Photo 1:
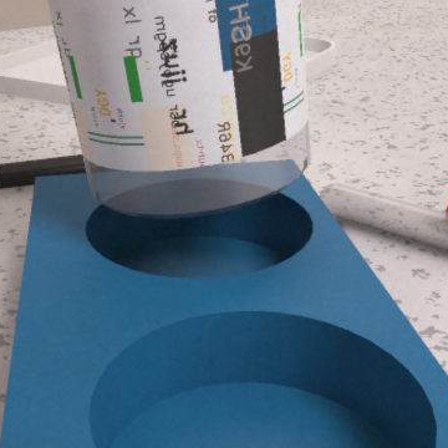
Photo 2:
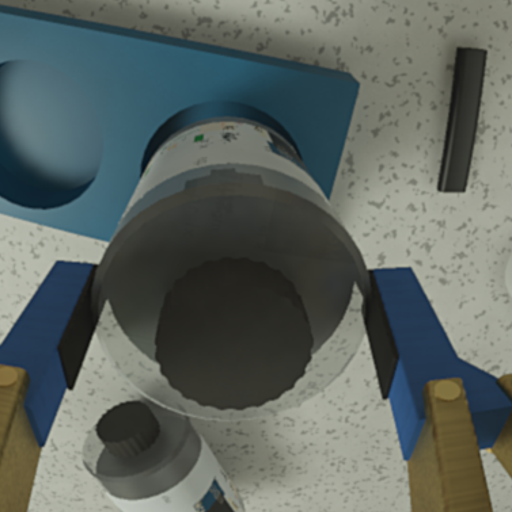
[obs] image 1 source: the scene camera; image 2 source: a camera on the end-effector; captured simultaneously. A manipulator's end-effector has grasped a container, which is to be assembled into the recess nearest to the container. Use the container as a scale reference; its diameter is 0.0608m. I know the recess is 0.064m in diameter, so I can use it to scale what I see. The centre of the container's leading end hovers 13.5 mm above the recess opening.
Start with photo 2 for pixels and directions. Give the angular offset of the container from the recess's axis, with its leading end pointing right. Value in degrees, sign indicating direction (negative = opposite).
-3
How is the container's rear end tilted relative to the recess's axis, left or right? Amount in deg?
right, 3°
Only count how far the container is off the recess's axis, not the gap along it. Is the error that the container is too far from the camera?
Yes
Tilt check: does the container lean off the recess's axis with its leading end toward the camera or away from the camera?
away
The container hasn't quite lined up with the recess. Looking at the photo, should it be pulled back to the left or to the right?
It should be pulled back to the left.
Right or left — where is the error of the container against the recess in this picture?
Right
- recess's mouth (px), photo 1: [198, 221]
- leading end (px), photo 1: [199, 174]
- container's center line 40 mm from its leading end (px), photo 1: [177, 22]
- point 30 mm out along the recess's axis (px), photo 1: [197, 117]
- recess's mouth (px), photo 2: [221, 180]
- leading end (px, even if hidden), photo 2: [225, 197]
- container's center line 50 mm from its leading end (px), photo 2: [228, 252]
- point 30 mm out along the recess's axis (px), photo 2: [217, 214]
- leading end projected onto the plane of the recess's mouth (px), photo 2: [227, 183]
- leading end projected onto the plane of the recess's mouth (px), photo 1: [199, 218]
